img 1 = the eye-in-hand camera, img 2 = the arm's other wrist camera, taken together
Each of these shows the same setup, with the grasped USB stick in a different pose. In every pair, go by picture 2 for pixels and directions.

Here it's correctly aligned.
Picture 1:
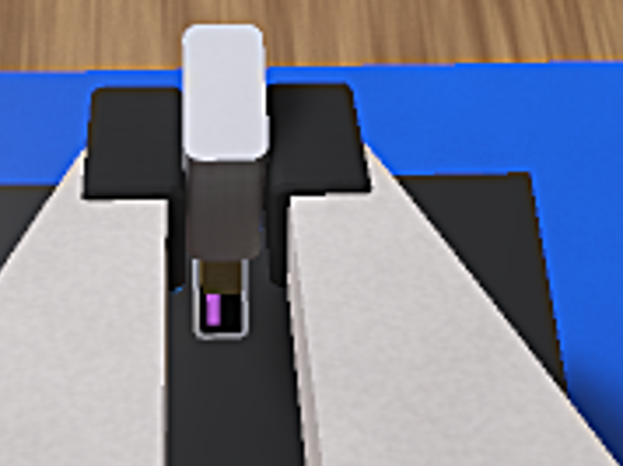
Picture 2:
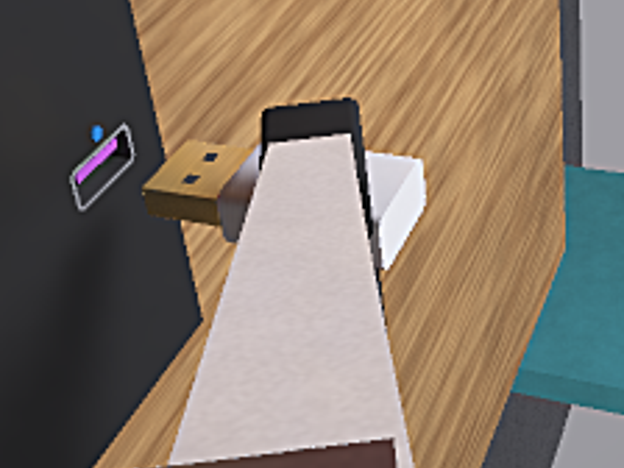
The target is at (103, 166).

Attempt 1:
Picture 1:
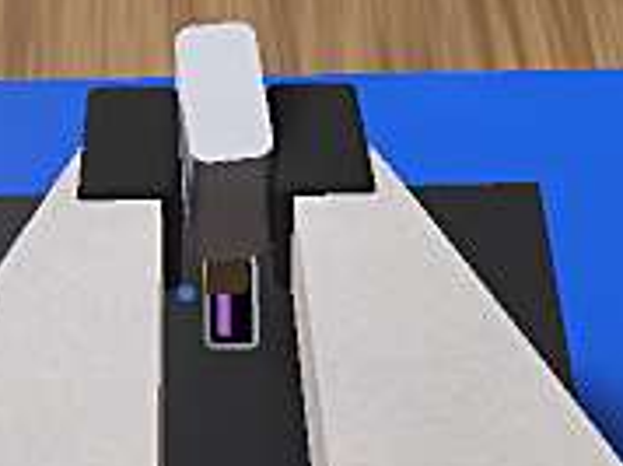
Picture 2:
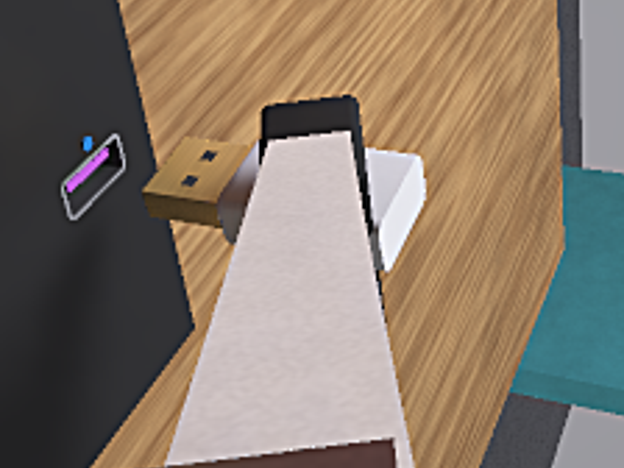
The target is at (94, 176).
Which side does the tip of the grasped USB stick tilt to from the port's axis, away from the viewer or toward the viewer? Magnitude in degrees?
0 deg

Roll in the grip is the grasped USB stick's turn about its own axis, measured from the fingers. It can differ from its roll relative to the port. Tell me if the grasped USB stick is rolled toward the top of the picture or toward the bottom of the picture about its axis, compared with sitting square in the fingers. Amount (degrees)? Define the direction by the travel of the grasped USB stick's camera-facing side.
Down, 6 deg

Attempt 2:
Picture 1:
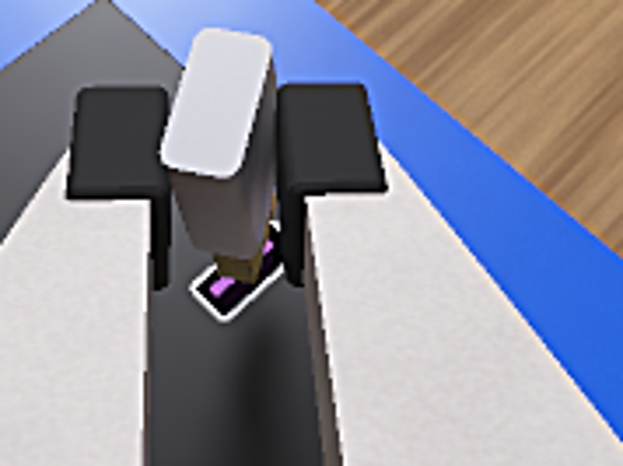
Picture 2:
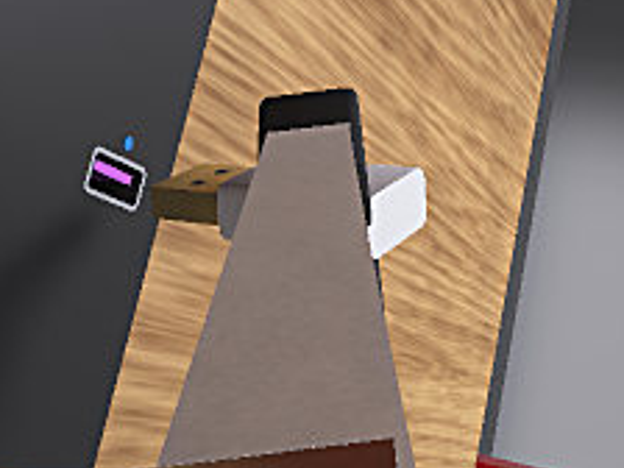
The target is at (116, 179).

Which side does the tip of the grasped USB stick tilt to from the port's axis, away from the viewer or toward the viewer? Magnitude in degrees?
Away, 8 deg

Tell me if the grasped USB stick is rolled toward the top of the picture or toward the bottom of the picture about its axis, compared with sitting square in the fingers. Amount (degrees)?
Up, 16 deg

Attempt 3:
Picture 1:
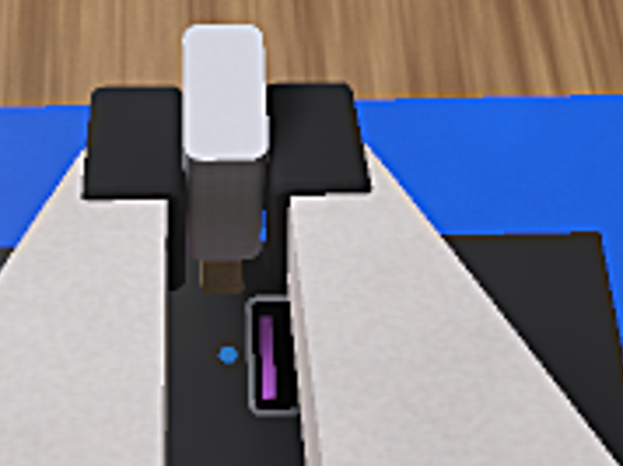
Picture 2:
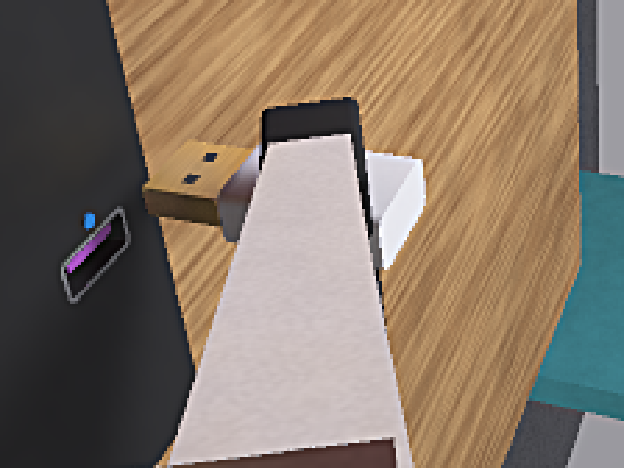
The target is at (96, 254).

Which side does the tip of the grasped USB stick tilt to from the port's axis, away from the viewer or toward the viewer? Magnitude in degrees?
Toward, 1 deg

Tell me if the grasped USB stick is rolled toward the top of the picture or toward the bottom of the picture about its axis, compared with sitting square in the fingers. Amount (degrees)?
0 deg

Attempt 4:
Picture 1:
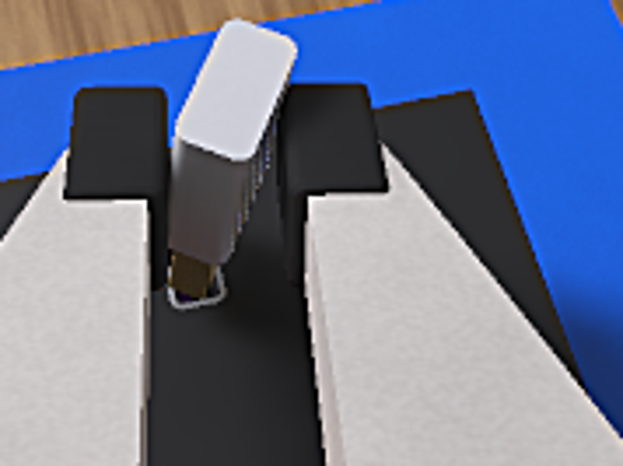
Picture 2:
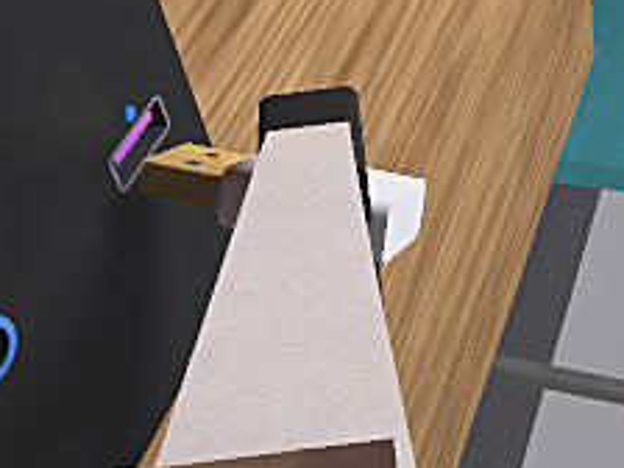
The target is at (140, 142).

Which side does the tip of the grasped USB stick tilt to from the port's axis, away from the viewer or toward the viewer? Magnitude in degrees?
Toward, 4 deg

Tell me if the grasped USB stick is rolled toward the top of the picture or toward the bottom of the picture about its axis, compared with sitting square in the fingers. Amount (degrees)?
Up, 22 deg
